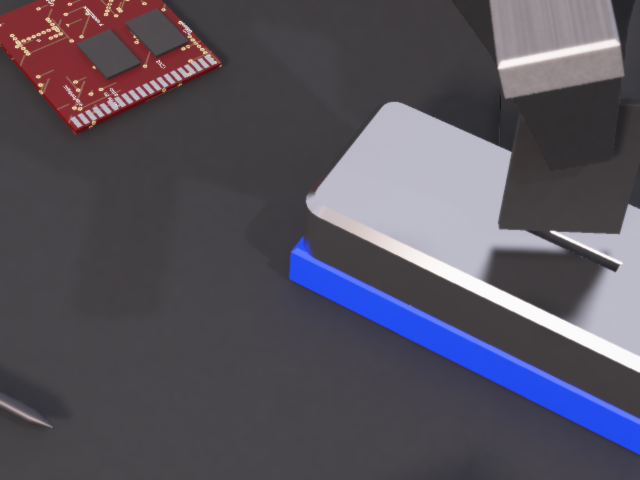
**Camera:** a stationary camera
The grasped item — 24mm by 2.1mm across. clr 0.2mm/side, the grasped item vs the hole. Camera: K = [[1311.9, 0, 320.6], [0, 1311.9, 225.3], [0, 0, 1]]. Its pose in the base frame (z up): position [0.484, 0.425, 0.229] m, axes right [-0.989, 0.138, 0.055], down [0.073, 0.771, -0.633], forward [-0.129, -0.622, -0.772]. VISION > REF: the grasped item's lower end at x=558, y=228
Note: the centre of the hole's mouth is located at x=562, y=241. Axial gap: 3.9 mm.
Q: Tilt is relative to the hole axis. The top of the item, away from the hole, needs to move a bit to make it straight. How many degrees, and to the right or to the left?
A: 3° to the right
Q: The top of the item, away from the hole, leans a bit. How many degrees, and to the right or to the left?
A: 3° to the left
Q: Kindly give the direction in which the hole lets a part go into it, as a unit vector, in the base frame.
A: [0.00, 0.00, -1.00]
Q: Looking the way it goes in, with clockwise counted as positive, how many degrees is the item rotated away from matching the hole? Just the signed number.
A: -30
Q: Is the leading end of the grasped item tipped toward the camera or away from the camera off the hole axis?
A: toward
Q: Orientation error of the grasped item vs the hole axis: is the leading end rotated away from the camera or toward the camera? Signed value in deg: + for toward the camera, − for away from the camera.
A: 7
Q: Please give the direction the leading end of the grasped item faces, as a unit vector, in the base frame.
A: [0.02, 0.14, -0.99]
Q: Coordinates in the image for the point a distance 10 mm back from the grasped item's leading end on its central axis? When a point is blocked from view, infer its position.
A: x=567, y=190
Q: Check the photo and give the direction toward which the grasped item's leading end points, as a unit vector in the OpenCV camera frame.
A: [-0.05, 0.73, 0.68]
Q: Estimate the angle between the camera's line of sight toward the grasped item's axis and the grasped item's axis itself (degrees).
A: 49 deg
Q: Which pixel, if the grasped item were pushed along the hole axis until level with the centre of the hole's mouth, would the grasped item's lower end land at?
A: x=554, y=241
